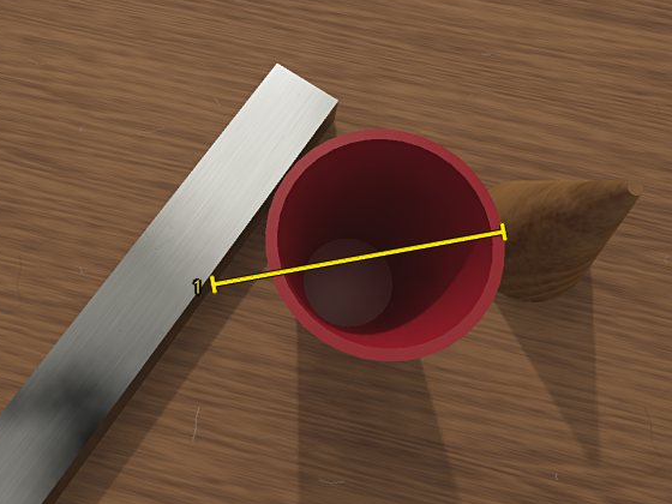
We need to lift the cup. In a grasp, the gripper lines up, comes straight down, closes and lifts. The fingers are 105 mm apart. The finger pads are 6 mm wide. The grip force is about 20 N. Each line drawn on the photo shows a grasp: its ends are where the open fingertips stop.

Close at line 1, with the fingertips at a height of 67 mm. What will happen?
It's held firmly, and lifts cleanly.
